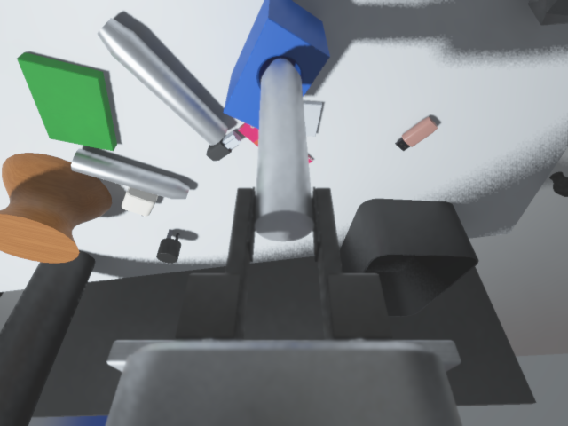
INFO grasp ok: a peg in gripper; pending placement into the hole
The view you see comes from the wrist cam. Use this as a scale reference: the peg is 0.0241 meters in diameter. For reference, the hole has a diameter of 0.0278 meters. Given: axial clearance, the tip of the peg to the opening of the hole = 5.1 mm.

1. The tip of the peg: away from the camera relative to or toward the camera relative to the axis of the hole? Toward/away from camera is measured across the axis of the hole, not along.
Toward
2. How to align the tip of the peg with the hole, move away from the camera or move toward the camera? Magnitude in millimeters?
Away, 8 mm
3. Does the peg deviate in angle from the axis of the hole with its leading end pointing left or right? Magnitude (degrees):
Left, 0.7°
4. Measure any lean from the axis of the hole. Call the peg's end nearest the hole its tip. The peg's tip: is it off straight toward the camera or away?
Toward, by 3.8°.
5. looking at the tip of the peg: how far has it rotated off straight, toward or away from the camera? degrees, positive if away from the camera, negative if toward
-3.8°
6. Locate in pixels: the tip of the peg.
(281, 70)
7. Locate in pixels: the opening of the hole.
(279, 78)
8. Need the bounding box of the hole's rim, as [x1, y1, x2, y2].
[258, 56, 301, 98]
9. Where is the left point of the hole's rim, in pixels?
(258, 78)
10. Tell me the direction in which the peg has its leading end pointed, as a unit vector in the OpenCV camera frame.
[-0.02, -0.83, 0.56]
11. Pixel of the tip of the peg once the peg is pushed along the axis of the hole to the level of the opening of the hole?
(281, 66)
